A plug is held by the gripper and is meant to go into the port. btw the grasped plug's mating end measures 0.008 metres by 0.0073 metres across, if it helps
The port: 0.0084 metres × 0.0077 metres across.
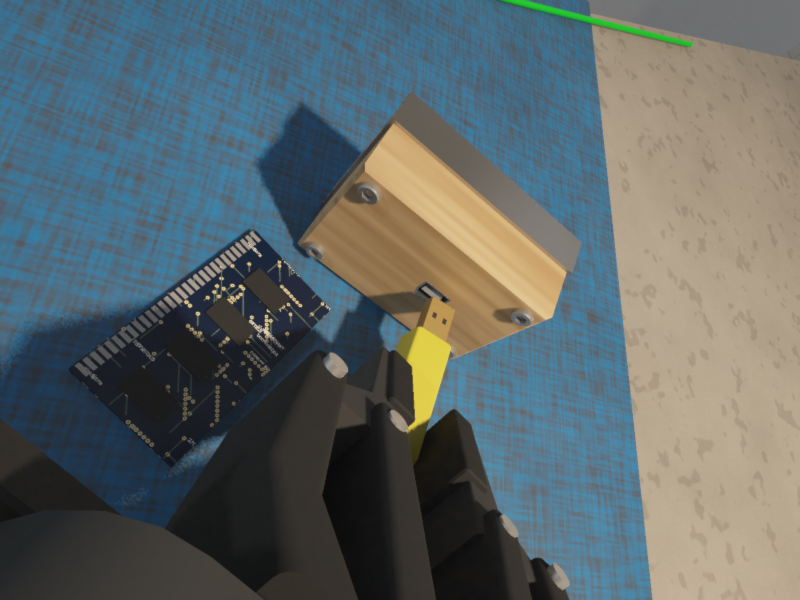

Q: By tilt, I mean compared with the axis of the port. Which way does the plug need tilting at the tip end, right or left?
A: Right
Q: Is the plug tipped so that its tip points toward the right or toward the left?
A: Its tip points toward the left.
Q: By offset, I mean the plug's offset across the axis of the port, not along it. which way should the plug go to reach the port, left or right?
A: left
